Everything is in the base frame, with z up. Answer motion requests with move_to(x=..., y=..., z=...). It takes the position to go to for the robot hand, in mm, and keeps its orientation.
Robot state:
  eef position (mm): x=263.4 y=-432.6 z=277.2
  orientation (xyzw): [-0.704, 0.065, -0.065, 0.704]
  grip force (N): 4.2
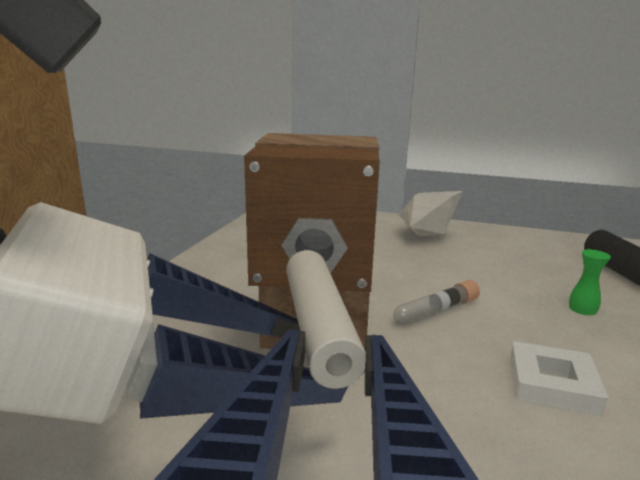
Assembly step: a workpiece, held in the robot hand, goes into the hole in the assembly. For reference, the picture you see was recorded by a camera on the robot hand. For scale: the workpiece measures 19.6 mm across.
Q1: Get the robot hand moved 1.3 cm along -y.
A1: move_to(x=263.4, y=-445.6, z=277.2)
